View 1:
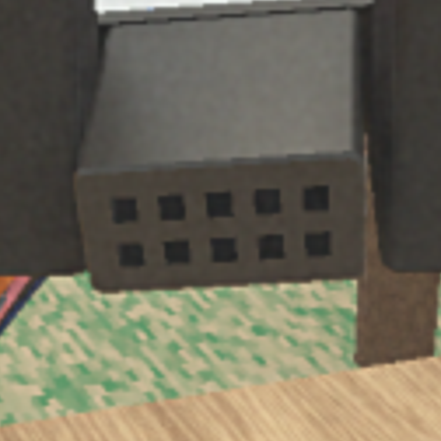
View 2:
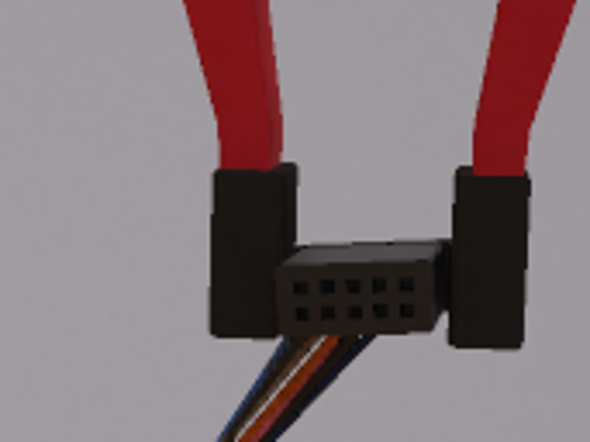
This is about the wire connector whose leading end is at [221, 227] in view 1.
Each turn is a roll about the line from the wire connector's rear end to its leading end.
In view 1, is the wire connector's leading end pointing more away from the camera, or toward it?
Toward

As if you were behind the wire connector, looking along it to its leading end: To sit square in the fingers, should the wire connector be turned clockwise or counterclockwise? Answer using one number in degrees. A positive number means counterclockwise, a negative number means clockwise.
5

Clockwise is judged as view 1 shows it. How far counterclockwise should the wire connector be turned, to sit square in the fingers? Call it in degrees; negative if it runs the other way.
-5
